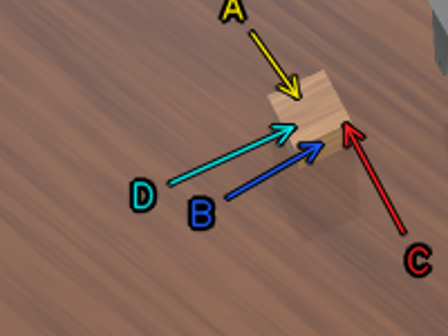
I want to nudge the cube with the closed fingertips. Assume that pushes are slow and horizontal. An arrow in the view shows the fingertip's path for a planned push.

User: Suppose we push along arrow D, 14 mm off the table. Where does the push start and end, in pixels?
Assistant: From (170, 183) to (292, 127)

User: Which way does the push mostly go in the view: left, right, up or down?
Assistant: right

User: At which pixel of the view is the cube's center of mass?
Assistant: (311, 120)

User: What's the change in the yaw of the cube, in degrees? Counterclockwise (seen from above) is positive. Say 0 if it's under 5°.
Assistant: 0
